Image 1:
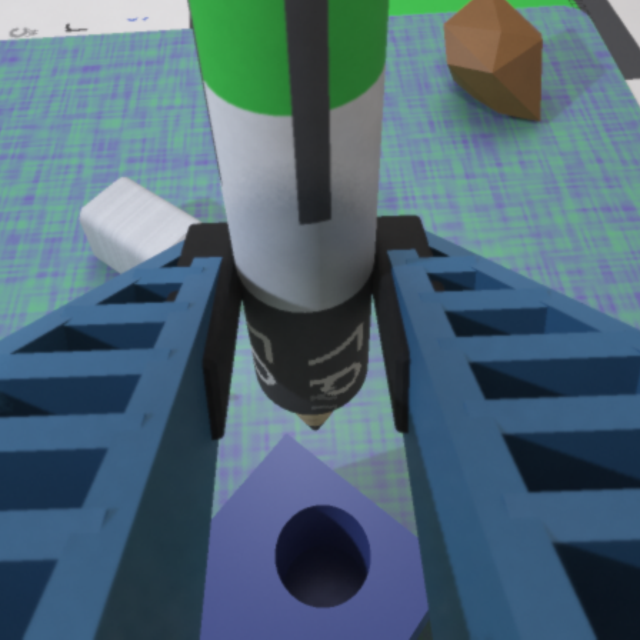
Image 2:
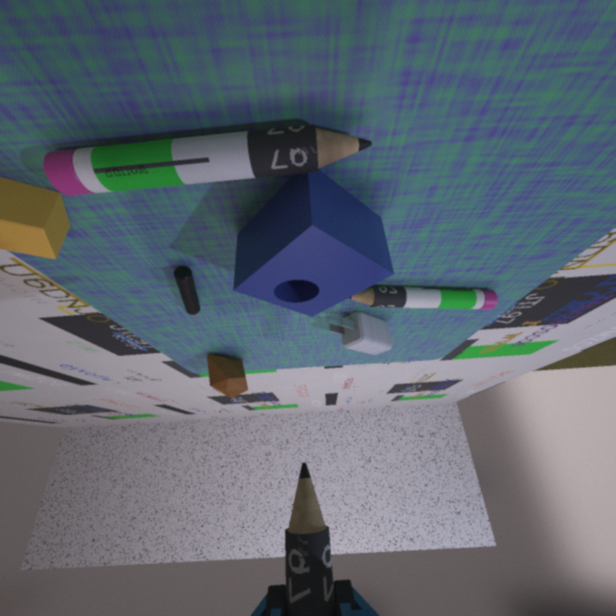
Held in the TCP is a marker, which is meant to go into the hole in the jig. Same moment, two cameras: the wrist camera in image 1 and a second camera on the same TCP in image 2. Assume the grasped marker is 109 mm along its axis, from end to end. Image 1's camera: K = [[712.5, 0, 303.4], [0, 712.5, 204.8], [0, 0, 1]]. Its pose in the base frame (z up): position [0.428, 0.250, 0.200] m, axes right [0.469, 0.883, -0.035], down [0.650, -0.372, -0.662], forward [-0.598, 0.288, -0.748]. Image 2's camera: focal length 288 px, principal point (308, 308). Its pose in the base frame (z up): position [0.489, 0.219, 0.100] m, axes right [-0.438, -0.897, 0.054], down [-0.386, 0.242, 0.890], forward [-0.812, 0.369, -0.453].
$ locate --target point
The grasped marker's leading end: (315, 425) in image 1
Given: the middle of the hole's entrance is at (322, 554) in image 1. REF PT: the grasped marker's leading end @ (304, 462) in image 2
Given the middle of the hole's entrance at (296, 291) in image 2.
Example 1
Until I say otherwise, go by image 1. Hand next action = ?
It's lined up and straight, so push it straight in.
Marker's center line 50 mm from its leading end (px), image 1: (300, 192)
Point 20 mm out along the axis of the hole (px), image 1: (321, 524)
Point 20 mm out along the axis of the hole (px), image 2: (298, 332)
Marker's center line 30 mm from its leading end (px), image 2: (309, 575)
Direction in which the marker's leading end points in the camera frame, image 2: [-0.06, -0.89, 0.45]
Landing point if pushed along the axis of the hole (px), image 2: (296, 289)
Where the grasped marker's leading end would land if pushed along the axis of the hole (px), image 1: (322, 563)
